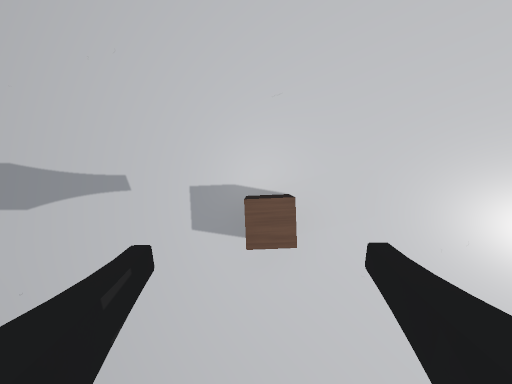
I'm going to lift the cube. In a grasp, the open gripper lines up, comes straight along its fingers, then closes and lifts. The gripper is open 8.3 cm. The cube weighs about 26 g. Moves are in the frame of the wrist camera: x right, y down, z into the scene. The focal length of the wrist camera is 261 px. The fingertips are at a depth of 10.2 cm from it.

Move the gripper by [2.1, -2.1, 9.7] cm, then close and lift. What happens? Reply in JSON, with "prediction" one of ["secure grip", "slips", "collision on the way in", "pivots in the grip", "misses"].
{"prediction": "secure grip"}

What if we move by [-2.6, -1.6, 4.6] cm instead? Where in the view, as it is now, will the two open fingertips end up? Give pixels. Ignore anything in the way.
[138, 208] and [285, 206]

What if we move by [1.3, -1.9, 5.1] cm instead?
[209, 202] and [352, 200]

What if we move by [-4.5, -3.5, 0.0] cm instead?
[37, 167] and [249, 164]

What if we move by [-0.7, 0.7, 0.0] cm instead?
[134, 275] and [347, 273]
